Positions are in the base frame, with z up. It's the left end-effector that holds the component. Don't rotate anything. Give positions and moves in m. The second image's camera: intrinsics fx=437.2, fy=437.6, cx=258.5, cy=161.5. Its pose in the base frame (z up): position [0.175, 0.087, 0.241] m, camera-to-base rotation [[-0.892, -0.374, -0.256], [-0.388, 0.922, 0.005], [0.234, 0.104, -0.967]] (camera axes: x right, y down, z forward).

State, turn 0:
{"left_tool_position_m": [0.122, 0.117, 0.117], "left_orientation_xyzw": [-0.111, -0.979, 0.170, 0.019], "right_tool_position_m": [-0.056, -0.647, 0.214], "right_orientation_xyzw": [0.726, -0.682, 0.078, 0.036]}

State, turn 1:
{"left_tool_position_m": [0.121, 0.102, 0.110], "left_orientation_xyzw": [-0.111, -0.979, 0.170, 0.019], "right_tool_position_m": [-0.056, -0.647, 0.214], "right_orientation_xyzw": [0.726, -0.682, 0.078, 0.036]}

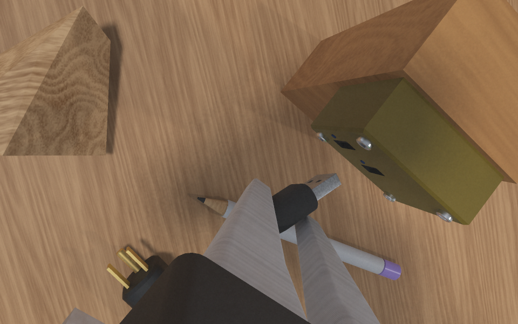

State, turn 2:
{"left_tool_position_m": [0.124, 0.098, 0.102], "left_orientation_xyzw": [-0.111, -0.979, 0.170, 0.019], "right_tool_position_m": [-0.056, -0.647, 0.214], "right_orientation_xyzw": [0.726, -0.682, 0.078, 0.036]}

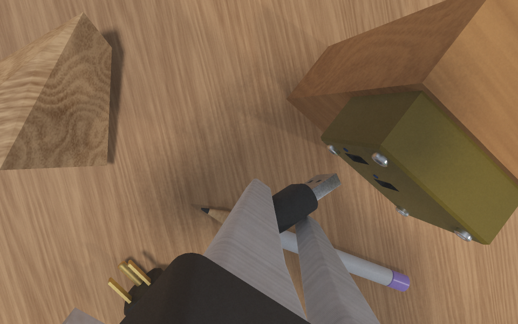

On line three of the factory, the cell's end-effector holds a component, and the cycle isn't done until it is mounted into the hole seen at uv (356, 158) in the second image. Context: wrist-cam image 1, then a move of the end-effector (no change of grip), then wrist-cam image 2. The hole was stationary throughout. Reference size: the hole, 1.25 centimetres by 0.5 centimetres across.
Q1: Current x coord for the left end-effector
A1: 0.124
